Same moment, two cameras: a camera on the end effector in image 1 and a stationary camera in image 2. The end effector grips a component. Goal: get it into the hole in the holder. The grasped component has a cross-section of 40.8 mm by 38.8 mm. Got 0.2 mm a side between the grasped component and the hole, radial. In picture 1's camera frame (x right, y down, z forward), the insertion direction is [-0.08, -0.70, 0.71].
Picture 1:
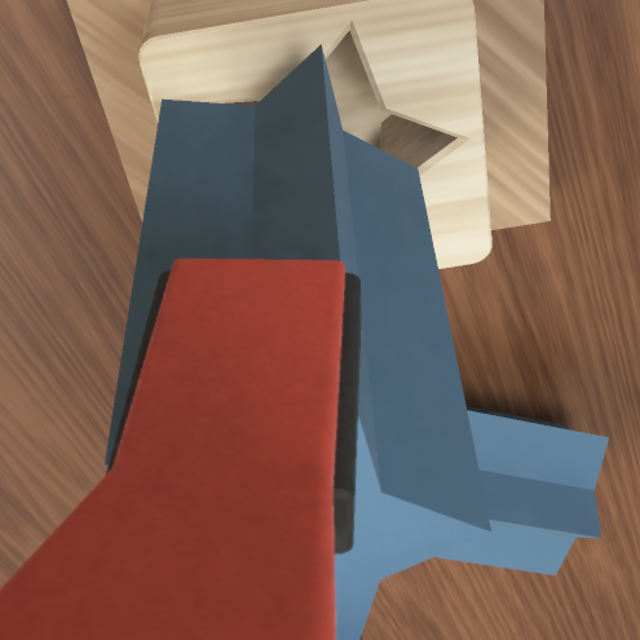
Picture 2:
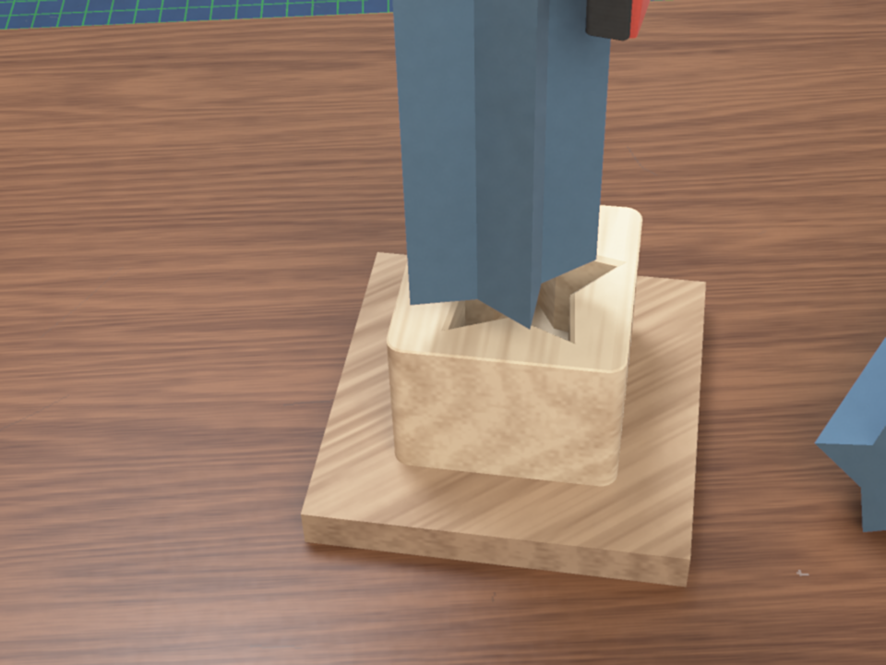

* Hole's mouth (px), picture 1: (329, 161)
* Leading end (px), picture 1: (283, 172)
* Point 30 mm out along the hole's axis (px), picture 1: (338, 262)
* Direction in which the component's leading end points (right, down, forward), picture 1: [-0.08, -0.70, 0.71]
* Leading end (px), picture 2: (493, 261)
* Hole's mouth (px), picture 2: (519, 275)
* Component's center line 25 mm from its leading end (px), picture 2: (493, 167)
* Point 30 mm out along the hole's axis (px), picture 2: (521, 165)
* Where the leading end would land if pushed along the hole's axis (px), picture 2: (493, 295)
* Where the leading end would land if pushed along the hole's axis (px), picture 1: (282, 143)
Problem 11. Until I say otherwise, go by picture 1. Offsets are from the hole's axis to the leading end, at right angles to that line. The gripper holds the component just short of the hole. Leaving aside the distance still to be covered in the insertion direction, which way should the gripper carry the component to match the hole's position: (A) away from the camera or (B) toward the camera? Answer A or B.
A
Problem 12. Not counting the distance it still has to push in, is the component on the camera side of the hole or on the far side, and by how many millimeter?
On the camera side, 3.6 mm.
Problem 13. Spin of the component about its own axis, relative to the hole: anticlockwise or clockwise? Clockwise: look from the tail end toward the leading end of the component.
Clockwise
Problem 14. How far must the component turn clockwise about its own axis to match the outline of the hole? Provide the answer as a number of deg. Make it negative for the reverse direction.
-8
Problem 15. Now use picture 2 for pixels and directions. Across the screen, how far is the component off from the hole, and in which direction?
5.5 mm to the left
